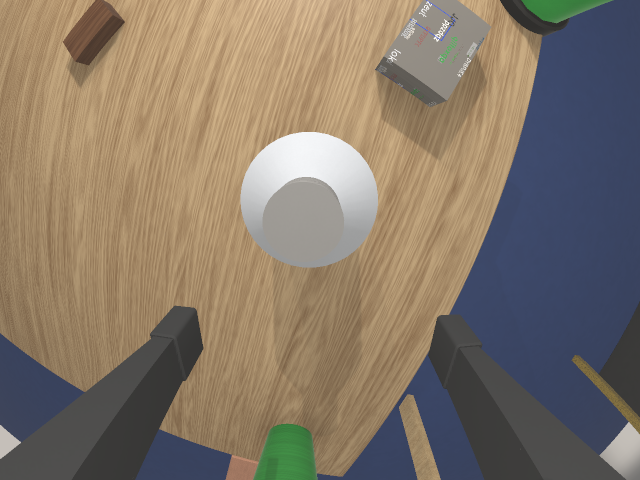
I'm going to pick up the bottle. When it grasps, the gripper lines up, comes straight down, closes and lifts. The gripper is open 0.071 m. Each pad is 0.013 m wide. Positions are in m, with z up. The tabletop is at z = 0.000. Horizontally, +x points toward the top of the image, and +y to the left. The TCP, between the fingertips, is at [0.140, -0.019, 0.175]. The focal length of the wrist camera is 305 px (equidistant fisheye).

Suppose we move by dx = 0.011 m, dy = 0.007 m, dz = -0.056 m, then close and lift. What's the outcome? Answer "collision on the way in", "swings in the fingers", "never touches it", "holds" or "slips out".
slips out
